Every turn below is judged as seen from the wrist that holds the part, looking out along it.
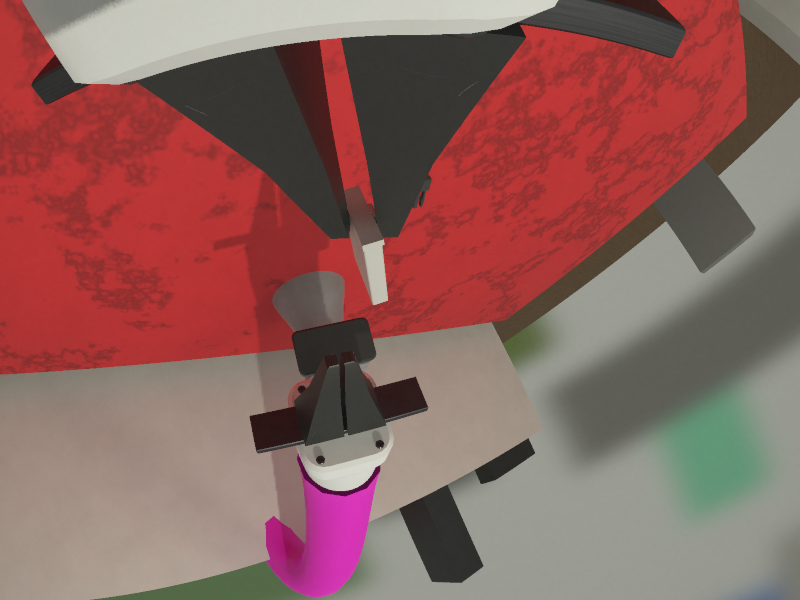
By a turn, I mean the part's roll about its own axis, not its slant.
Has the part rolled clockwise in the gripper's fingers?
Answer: no
